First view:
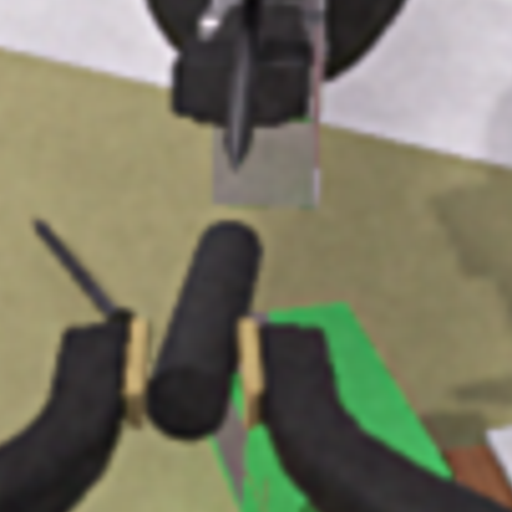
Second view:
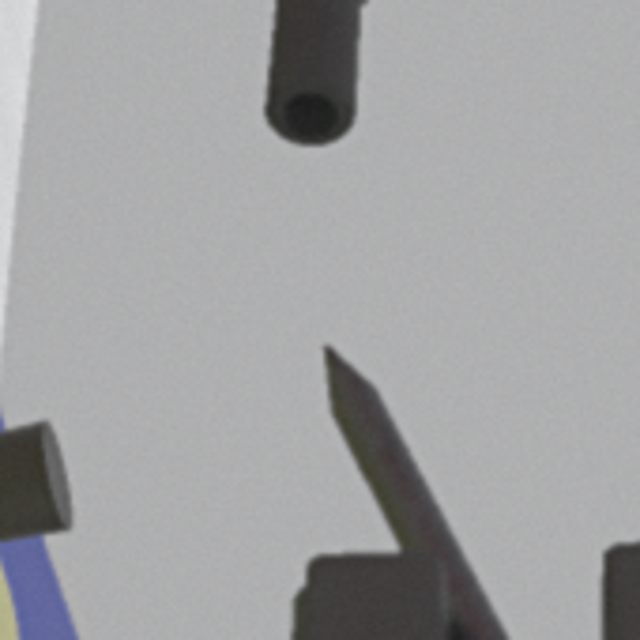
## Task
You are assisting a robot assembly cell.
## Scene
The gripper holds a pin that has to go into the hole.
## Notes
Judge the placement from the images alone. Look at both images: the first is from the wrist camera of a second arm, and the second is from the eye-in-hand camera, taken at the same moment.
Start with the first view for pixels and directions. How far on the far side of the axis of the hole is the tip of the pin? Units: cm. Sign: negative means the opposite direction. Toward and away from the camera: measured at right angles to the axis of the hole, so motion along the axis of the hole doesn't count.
-0.2

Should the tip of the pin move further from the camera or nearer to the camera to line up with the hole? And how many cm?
0.2 cm further

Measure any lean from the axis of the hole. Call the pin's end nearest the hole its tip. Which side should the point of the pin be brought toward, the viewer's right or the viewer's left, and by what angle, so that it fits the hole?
The viewer's left, 7°

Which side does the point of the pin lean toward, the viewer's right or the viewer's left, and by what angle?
The viewer's right, 7°

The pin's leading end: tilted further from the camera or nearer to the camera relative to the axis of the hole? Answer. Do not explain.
Further

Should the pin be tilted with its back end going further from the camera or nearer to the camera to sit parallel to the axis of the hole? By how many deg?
21° further
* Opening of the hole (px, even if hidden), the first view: [230, 250]
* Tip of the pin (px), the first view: [234, 170]
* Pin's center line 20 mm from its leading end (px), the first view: [243, 85]
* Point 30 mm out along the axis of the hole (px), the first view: [250, 177]
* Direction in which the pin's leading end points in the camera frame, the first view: [-0.09, 0.58, -0.81]
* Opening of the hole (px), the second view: [310, 115]
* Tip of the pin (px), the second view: [326, 346]
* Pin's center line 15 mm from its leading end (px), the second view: [398, 486]
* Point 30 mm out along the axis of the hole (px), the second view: [292, 374]
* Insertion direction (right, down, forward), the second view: [-0.01, -0.71, 0.70]
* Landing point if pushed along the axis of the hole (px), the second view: [337, 130]
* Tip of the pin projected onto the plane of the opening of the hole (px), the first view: [214, 232]

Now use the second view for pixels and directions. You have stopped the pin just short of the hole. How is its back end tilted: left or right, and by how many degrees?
Right, 23°

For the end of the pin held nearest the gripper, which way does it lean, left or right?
right
